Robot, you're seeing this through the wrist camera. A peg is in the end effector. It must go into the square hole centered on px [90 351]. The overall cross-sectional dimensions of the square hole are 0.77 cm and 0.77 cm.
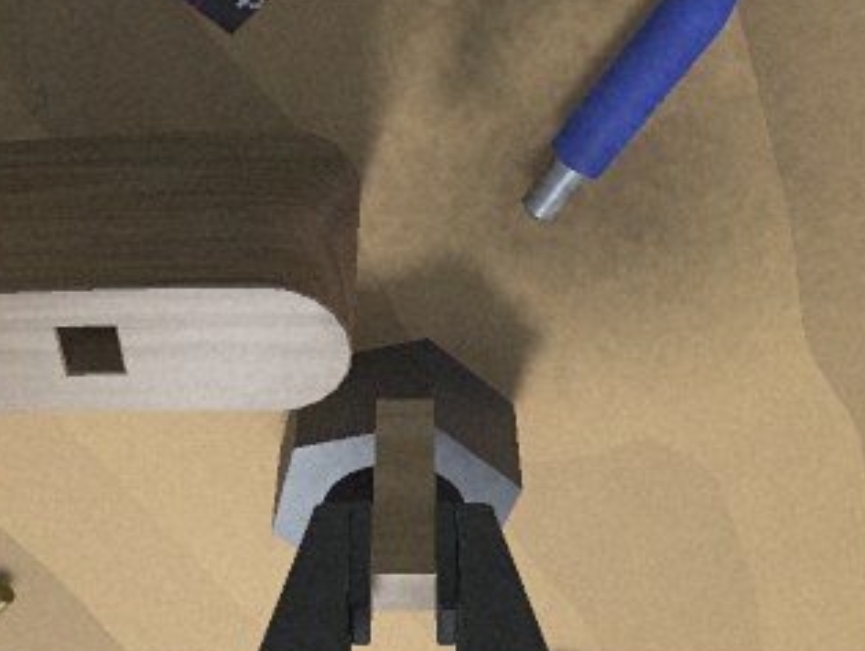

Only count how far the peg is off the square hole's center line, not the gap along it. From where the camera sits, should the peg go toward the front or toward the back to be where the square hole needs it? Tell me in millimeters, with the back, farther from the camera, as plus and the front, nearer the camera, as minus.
-3 mm
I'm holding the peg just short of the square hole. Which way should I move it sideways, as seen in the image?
Left.
